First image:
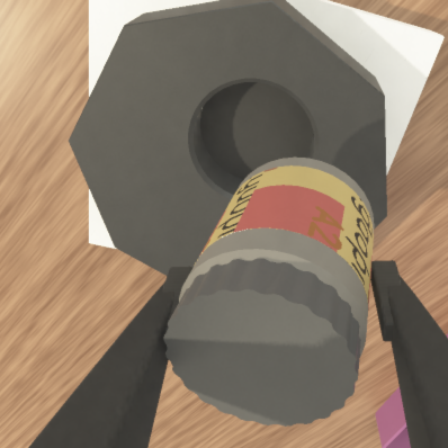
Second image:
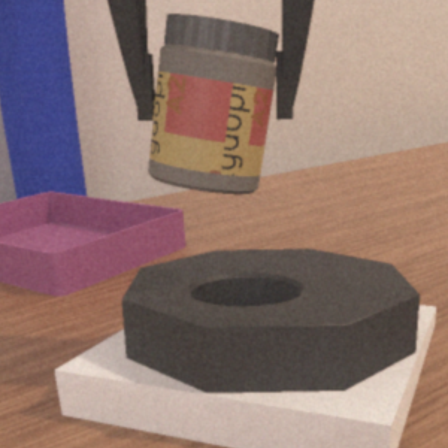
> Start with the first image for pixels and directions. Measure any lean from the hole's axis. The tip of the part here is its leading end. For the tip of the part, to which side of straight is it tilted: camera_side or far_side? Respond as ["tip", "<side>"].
["tip", "camera_side"]
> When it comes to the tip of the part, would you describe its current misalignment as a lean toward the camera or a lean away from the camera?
Toward
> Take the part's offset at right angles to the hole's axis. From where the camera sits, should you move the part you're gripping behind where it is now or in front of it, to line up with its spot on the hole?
In front
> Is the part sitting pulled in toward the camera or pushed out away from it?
Pushed out away from the camera, 7 mm.
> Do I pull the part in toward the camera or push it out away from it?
Pull it in toward the camera, 7 mm.
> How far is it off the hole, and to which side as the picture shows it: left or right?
22 mm to the right
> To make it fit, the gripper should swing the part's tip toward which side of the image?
Left
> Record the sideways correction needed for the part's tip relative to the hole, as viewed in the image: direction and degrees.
Left, 9°
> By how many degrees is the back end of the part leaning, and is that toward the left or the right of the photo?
9°, toward the left.
